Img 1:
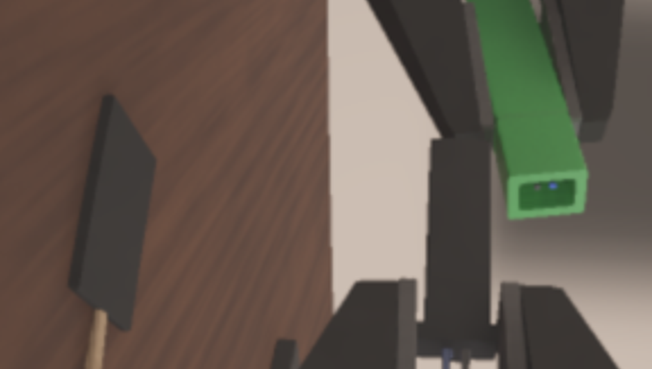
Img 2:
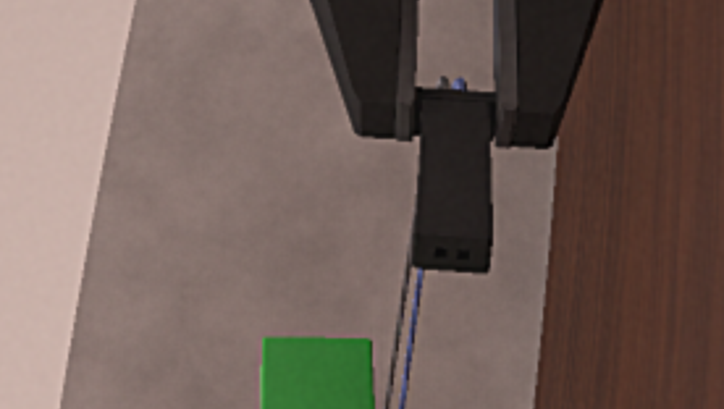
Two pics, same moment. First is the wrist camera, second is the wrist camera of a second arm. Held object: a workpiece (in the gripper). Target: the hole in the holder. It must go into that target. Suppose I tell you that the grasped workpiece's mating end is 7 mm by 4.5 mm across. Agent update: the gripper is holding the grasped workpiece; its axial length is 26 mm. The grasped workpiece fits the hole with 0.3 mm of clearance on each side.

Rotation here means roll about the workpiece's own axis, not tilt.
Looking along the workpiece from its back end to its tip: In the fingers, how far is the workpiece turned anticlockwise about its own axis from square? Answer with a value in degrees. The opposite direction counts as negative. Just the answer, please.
0
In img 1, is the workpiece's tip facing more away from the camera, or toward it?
Away
